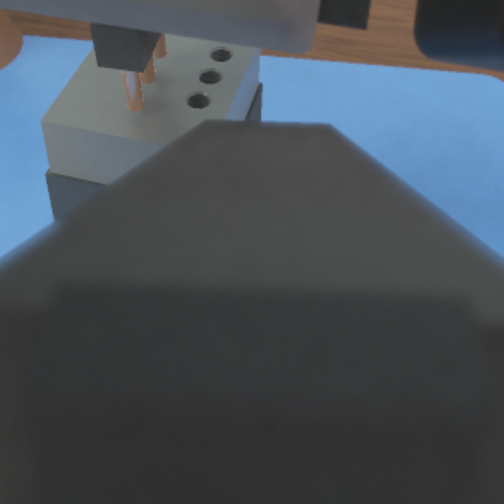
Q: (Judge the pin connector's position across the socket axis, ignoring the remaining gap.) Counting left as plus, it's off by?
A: 19.3 mm

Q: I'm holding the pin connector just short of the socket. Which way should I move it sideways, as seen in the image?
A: Right.

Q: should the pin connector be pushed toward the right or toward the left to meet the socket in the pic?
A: toward the right

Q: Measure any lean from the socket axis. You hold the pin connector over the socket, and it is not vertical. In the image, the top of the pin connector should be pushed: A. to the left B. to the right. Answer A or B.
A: B

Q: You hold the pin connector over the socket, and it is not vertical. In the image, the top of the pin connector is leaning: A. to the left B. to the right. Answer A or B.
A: A

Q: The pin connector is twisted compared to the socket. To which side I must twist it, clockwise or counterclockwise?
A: Clockwise

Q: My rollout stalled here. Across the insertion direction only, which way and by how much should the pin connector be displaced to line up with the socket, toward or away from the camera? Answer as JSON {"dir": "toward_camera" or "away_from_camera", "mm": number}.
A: {"dir": "away_from_camera", "mm": 4.6}

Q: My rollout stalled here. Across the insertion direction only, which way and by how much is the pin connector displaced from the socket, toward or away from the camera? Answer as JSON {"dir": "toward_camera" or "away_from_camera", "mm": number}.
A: {"dir": "toward_camera", "mm": 4.6}

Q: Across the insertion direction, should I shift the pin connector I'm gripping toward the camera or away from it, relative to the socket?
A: I should shift it away from the camera.

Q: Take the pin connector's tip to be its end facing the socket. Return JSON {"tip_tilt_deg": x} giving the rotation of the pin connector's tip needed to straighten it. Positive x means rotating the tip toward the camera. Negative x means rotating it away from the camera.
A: {"tip_tilt_deg": 3}

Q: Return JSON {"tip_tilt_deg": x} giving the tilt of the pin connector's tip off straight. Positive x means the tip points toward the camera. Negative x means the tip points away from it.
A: {"tip_tilt_deg": -3}
